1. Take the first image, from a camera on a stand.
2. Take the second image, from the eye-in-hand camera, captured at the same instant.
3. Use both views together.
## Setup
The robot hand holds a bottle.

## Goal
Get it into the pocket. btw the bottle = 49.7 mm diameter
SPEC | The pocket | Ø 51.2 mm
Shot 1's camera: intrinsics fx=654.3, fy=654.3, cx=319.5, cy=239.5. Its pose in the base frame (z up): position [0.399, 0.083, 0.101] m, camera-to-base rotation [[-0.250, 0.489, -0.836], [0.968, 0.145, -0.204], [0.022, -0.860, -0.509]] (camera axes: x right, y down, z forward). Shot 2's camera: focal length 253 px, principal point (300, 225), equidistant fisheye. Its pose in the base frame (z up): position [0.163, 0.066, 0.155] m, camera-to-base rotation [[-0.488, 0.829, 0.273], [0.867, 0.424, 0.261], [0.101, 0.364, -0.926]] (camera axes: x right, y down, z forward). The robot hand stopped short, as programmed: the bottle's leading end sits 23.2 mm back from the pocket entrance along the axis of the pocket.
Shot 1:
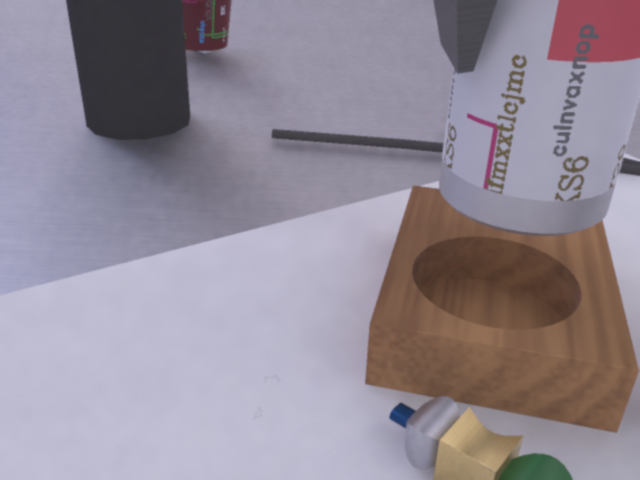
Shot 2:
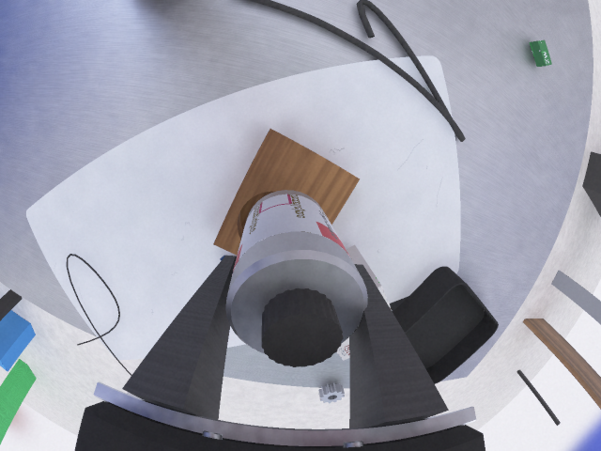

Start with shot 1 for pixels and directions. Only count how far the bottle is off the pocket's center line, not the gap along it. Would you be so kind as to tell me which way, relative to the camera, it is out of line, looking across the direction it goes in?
Away from the camera
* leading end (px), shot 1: (520, 198)
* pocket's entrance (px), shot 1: (494, 278)
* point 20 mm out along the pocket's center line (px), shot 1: (505, 221)
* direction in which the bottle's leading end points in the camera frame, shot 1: [-0.02, 0.86, 0.51]
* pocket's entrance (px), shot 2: (273, 226)
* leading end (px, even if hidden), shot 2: (286, 228)
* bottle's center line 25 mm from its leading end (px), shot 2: (288, 246)
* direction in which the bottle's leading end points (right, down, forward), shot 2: [-0.10, -0.37, 0.93]
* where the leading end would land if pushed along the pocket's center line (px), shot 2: (284, 216)
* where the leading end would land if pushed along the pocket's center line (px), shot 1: (507, 262)
